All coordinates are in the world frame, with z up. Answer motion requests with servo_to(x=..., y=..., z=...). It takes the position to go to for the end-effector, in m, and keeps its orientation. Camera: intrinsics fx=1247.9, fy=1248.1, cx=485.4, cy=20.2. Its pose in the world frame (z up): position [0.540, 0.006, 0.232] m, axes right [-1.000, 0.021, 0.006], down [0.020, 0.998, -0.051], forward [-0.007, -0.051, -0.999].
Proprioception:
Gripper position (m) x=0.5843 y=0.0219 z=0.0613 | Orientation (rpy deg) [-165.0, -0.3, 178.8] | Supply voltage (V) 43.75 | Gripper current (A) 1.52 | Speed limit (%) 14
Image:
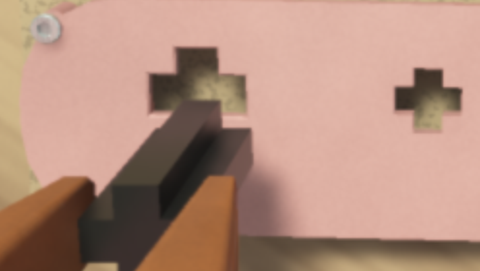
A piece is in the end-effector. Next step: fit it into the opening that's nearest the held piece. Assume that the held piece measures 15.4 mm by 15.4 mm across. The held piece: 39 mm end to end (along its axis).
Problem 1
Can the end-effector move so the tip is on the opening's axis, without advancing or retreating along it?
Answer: servo_to(x=0.5887, y=0.0179, z=0.0623)
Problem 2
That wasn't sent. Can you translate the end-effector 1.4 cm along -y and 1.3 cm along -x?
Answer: servo_to(x=0.5713, y=0.0079, z=0.0613)
